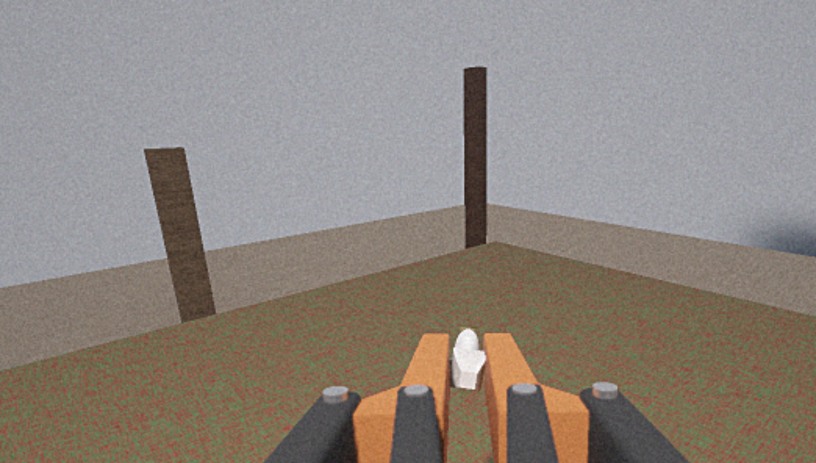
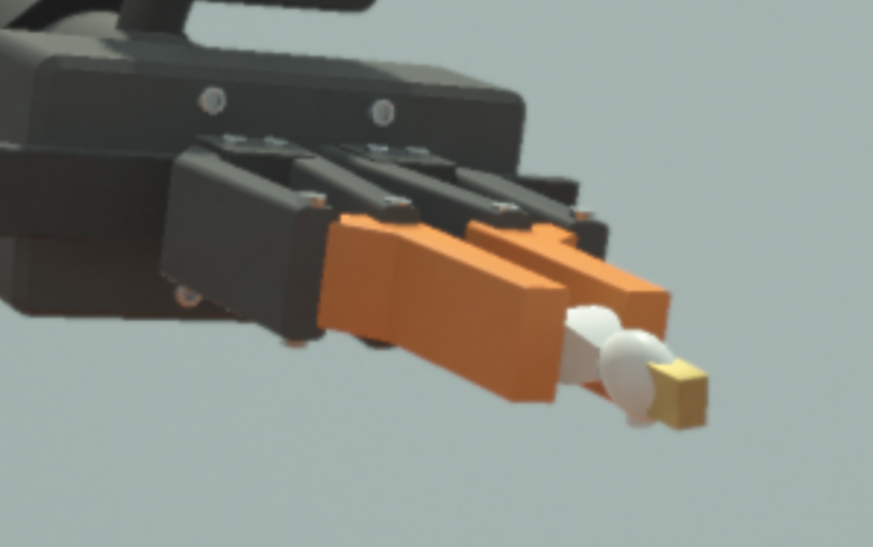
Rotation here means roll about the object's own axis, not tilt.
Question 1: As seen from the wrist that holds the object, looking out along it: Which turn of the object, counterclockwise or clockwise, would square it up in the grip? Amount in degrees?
9 degrees counterclockwise
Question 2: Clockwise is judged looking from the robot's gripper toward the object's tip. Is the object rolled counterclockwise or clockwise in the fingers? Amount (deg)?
9 degrees clockwise
